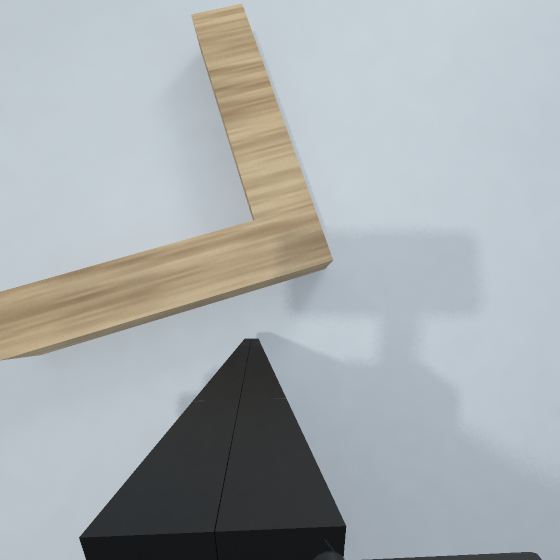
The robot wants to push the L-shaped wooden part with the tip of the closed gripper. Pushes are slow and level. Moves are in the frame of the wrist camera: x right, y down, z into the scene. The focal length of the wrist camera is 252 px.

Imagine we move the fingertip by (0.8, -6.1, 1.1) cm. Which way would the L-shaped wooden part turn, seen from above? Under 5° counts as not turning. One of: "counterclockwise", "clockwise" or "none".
counterclockwise

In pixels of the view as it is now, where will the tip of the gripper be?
(271, 221)

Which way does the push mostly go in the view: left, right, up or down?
up
